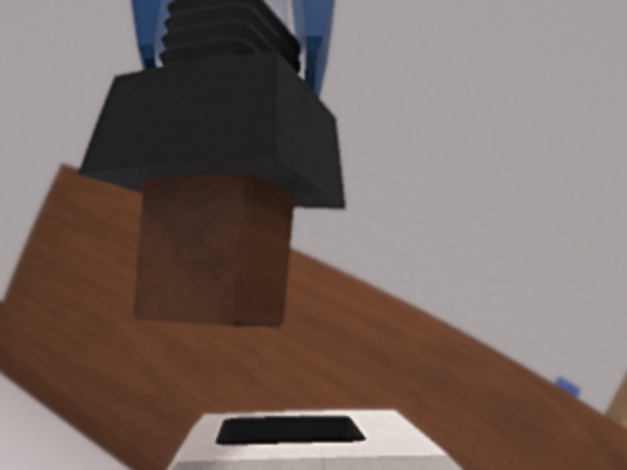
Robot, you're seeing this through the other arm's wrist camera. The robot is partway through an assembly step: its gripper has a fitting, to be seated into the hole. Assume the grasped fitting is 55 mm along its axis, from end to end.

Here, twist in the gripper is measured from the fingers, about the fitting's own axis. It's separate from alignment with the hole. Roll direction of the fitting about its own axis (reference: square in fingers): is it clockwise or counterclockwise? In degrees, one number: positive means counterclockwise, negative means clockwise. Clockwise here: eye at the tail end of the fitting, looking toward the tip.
-23
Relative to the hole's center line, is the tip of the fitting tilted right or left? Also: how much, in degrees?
left, 6 degrees
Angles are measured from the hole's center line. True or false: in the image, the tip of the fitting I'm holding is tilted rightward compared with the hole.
False
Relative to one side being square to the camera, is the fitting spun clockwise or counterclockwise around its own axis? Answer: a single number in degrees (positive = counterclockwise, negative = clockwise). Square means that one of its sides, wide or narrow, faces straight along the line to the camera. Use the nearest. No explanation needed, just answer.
-28
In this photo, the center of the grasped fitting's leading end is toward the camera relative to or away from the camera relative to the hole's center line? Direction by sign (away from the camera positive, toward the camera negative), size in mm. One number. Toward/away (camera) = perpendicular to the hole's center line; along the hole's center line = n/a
9.0
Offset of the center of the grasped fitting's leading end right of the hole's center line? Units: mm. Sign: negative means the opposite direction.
-12.1
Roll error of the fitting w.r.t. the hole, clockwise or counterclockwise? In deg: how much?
clockwise, 23 degrees
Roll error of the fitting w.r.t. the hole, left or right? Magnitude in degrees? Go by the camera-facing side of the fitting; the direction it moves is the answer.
left, 23 degrees
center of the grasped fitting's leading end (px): (210, 323)
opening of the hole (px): (288, 428)
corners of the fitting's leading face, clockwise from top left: (133, 319), (190, 320), (282, 327), (236, 326)
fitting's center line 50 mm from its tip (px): (238, 47)
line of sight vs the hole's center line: 78 degrees
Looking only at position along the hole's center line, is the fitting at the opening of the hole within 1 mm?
no
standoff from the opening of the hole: 16.7 mm
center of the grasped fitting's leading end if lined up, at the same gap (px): (286, 321)
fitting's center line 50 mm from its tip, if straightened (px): (205, 47)
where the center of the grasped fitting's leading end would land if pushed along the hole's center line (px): (214, 420)
